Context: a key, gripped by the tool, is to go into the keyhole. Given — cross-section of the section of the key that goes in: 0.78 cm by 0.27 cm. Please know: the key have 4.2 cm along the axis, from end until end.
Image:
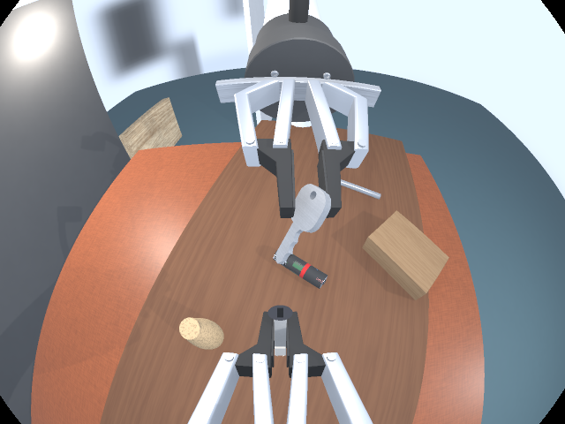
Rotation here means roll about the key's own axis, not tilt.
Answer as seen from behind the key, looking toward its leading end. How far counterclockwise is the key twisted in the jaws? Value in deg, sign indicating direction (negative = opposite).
28
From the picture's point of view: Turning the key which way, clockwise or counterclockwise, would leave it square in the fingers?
Clockwise
